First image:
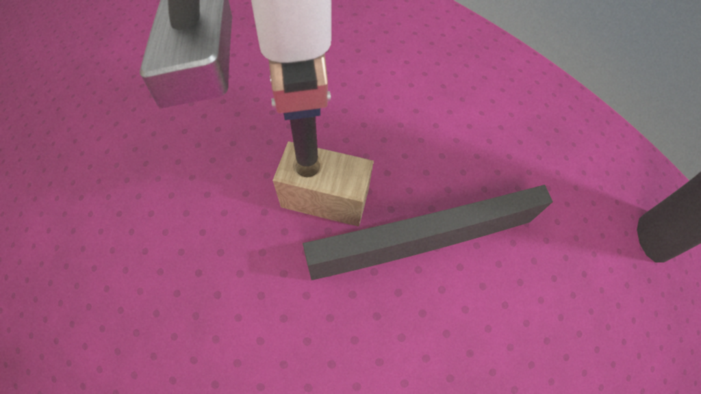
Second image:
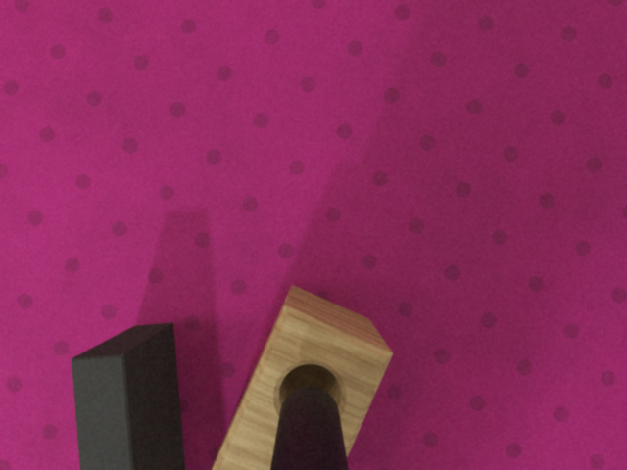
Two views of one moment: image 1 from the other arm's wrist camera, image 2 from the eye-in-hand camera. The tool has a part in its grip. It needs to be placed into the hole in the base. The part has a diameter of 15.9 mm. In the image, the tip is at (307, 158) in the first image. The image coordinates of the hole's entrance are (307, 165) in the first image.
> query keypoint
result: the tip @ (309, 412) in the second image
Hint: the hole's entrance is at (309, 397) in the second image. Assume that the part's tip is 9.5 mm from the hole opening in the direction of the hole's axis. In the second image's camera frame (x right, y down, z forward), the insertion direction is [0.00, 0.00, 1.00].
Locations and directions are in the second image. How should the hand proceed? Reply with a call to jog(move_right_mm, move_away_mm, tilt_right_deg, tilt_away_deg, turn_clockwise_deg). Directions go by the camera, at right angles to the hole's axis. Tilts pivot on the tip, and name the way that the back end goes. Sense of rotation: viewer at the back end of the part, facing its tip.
jog(0.1, -0.2, 0, 0, 0)
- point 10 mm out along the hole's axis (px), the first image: (306, 158)
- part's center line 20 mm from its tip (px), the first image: (305, 142)
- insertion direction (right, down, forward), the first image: [-0.04, 0.44, 0.90]
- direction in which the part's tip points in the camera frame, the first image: [-0.04, 0.44, 0.90]
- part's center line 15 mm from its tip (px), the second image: (309, 442)
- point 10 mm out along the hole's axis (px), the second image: (310, 412)
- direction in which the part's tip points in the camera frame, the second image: [0.00, 0.00, 1.00]
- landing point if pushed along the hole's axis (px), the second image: (309, 397)
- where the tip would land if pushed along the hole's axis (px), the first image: (307, 165)
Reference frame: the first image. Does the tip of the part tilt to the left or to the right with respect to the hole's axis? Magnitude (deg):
0°
